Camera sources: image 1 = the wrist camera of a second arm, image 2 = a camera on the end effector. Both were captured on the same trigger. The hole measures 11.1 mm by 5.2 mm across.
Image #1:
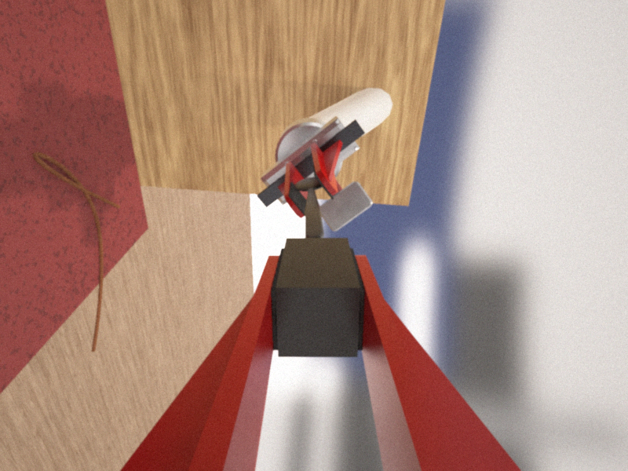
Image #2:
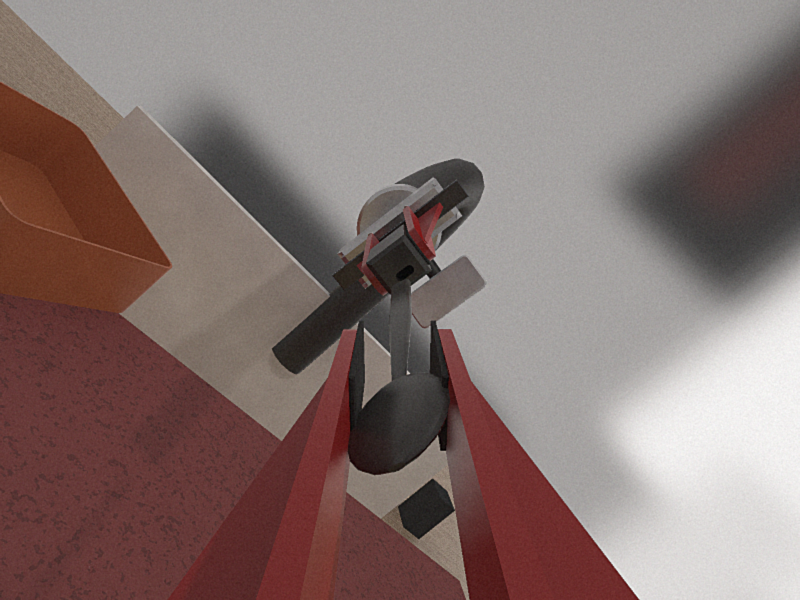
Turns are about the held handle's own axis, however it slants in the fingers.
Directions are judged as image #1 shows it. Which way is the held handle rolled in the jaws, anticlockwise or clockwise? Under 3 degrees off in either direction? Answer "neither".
clockwise
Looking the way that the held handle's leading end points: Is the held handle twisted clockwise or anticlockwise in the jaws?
anticlockwise
